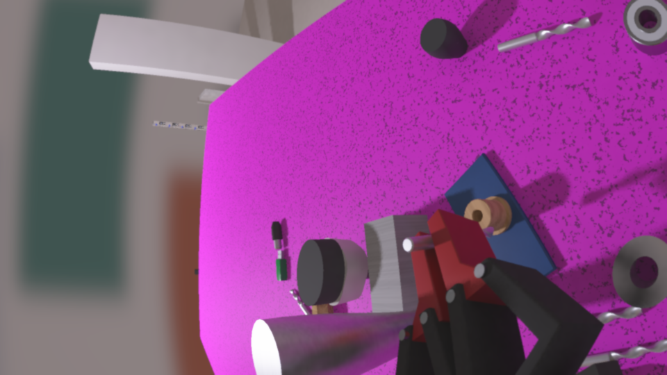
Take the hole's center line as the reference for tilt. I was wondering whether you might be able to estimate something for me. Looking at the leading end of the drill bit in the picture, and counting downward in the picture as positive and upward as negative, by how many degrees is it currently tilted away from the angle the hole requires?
-2°
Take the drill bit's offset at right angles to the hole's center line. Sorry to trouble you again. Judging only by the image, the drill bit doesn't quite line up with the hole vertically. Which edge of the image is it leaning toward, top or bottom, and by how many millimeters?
Bottom, 9.1 mm
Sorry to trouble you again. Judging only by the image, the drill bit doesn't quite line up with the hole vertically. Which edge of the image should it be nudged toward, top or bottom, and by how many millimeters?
Top, 9.1 mm
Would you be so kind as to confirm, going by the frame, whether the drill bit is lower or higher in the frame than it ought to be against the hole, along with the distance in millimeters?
Lower, 9.1 mm
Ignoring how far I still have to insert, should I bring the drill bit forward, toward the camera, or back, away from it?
I should bring it back.
